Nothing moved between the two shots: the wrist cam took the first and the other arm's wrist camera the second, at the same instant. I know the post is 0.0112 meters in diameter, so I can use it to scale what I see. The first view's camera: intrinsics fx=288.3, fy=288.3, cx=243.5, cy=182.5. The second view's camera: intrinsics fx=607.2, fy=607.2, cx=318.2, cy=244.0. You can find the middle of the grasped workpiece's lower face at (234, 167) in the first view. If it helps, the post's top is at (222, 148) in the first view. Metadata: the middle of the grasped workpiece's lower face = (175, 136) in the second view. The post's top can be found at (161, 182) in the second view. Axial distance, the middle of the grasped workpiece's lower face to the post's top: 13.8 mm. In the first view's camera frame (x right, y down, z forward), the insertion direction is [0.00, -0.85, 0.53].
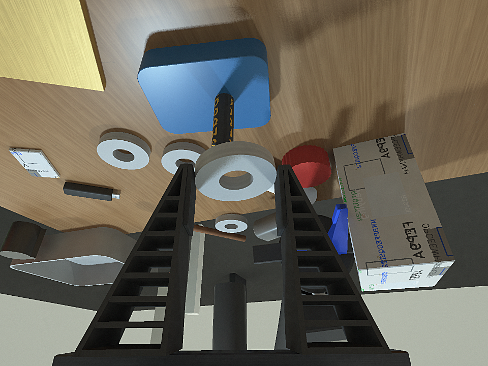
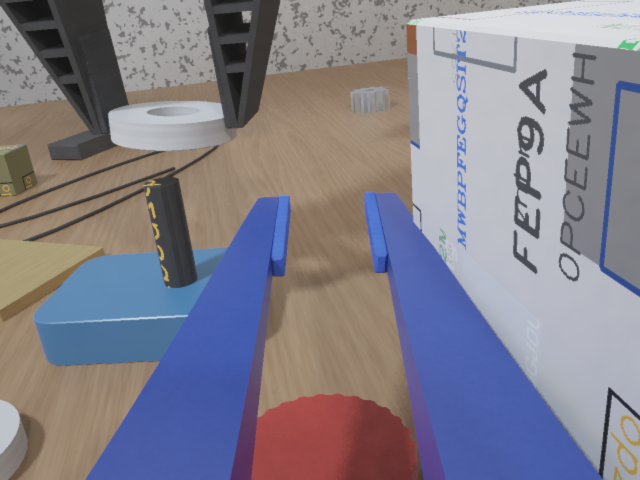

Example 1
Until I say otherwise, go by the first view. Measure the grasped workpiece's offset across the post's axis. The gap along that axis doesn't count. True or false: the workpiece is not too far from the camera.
True
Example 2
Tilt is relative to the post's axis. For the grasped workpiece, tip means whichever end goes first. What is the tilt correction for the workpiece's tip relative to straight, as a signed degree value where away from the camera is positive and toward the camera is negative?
-1.6°
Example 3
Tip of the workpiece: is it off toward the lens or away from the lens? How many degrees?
Away from the lens, 1.6°
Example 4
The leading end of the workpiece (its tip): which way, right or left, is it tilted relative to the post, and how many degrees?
Left, 5.8°
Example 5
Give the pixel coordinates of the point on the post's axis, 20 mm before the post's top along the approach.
(220, 181)
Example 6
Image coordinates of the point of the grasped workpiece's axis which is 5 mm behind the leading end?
(235, 175)
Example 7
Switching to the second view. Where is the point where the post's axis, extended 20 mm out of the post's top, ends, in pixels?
(148, 119)
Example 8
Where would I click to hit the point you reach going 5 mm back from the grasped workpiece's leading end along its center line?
(174, 120)
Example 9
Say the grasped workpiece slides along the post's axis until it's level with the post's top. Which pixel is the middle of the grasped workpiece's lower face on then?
(183, 179)
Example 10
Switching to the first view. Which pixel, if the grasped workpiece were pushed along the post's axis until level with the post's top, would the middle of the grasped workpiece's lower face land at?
(235, 144)
